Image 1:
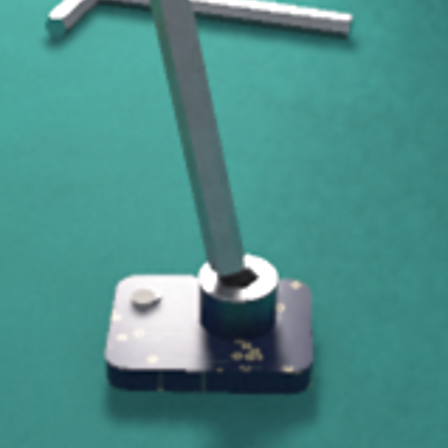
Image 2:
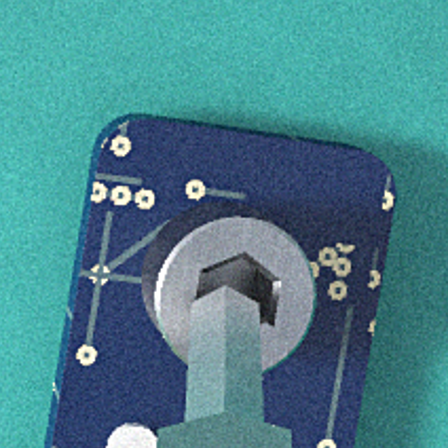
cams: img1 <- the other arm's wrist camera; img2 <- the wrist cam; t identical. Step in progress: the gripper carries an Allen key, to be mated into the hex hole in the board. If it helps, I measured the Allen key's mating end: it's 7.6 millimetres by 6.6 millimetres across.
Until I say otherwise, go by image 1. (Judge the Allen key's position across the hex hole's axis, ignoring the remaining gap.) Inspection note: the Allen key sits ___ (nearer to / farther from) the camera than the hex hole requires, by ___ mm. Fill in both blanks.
Farther from, 1.1 mm
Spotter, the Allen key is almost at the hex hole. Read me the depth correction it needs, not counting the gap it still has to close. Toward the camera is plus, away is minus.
+1.1 mm
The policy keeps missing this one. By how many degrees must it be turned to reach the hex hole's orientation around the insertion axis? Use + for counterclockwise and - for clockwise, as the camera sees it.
-10°
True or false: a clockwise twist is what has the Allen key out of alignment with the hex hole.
False
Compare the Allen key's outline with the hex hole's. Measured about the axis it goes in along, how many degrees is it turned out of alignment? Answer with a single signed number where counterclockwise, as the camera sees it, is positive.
+10 degrees
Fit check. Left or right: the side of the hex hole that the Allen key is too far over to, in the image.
Left
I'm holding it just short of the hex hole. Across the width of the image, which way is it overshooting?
To the left.
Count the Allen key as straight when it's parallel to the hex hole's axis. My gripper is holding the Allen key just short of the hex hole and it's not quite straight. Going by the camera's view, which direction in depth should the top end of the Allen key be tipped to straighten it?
Toward the camera
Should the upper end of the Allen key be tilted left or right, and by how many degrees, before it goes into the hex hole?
Right, 12 degrees
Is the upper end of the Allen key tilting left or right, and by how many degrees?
Left, 12 degrees
